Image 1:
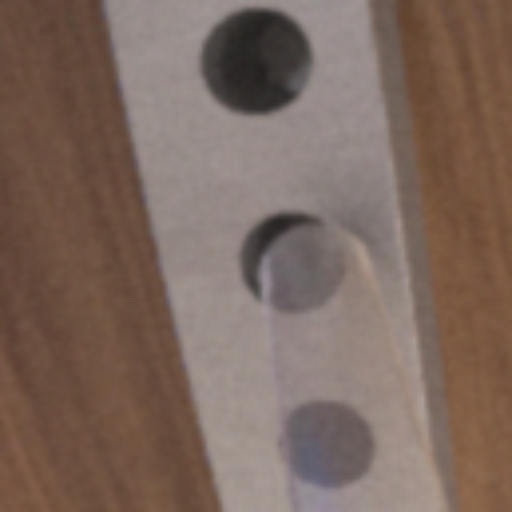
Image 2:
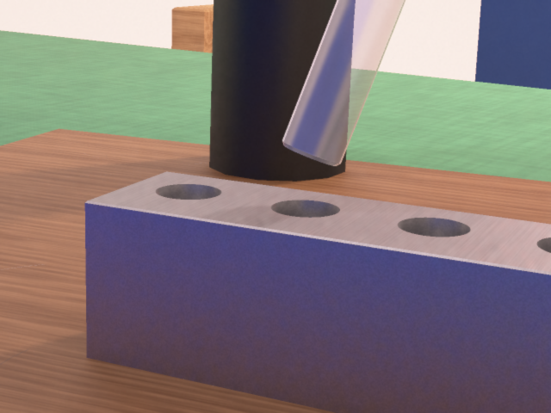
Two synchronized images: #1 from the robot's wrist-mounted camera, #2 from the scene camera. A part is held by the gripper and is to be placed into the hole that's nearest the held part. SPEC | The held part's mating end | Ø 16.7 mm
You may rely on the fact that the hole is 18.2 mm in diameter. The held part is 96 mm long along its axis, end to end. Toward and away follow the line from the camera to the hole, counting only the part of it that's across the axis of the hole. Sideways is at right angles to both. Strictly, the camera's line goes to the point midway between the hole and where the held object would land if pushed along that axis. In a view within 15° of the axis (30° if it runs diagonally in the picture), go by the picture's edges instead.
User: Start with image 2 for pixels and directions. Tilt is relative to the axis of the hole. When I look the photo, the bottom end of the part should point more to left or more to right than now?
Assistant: right
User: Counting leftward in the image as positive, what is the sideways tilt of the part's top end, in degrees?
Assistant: -19°
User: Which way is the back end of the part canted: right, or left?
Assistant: It's canted right.
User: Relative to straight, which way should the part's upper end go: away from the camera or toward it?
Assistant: Its upper end should go toward the camera.
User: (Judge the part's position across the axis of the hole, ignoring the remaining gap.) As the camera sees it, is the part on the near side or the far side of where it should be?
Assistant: the far side
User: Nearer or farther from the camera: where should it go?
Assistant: nearer
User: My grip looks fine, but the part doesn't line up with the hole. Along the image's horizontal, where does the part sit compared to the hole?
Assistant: To the right of it.
